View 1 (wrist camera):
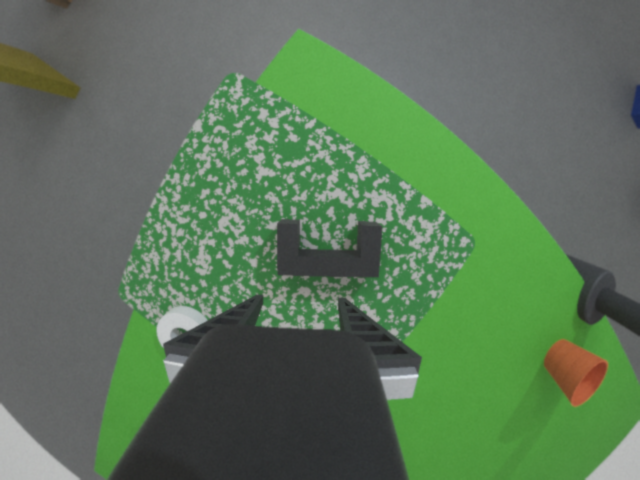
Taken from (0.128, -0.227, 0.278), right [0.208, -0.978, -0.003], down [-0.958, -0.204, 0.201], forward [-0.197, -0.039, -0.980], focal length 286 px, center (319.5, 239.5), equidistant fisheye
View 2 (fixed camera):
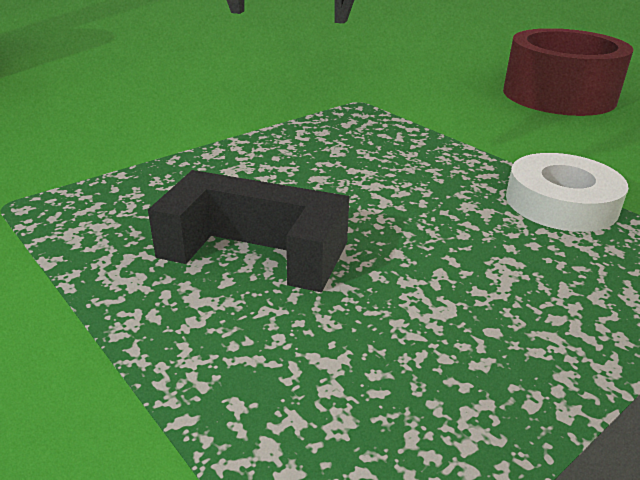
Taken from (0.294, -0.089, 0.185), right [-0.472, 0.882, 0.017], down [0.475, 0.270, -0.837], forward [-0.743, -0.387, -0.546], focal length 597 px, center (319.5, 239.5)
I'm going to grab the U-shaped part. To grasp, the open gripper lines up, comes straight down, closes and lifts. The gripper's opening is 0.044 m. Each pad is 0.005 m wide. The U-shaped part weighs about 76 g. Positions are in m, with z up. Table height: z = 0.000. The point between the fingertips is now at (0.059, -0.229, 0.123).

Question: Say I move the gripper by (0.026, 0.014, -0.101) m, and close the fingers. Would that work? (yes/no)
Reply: yes
